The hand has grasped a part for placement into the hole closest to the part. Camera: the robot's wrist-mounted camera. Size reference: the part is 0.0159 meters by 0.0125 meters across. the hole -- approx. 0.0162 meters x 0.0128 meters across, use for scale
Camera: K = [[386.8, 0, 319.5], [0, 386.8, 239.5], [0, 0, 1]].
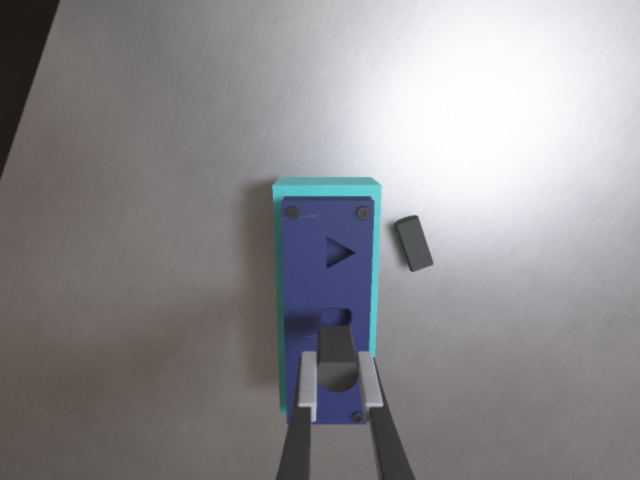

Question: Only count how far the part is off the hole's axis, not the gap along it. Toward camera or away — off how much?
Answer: 4 mm toward the camera.
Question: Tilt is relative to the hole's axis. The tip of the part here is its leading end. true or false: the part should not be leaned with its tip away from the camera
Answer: true
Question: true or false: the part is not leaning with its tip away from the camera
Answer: false
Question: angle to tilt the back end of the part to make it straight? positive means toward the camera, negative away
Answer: -4°
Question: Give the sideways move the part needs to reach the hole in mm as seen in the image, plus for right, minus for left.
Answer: +1 mm
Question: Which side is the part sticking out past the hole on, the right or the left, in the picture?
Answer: left
